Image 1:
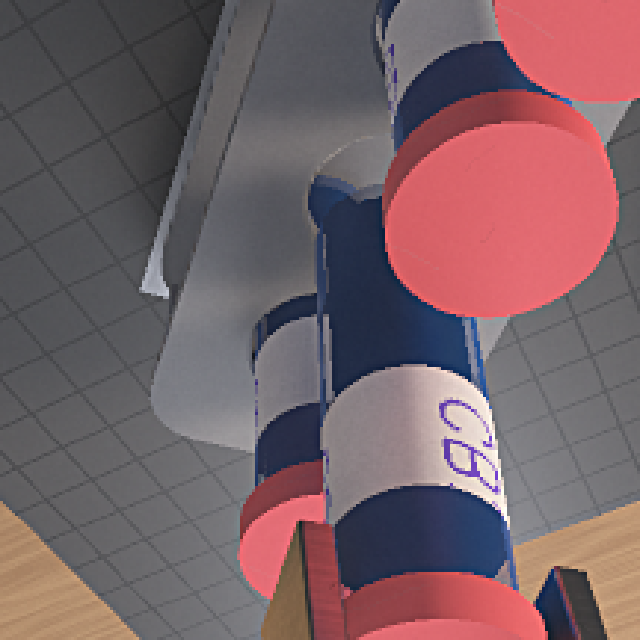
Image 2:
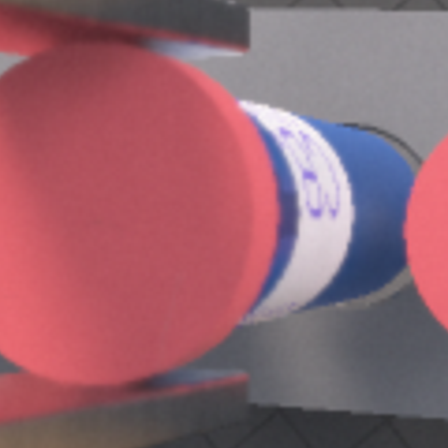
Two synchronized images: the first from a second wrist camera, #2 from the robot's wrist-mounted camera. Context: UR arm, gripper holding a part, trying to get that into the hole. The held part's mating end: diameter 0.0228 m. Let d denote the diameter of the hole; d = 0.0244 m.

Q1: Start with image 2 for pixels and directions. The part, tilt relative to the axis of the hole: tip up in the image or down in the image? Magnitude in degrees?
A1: 0.0°
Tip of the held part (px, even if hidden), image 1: (387, 242)
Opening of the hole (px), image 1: (383, 206)
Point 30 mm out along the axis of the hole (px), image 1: (395, 325)
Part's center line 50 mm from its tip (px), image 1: (409, 466)
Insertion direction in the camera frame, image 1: [0.03, -0.76, 0.65]
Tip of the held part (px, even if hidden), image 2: (339, 213)
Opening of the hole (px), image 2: (348, 217)
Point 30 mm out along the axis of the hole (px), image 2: (291, 217)
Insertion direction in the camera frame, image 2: [0.27, -0.04, 0.96]
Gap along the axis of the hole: 8.3 mm
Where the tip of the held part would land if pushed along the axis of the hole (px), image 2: (353, 213)
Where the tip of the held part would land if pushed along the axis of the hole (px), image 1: (384, 211)
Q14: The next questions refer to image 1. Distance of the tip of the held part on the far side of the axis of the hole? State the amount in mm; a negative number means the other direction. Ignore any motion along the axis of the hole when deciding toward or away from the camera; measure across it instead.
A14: +0.9
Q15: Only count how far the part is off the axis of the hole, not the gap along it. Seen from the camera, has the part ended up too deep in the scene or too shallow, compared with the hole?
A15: Too deep
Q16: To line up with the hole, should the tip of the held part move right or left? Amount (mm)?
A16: Left, 0.1 mm
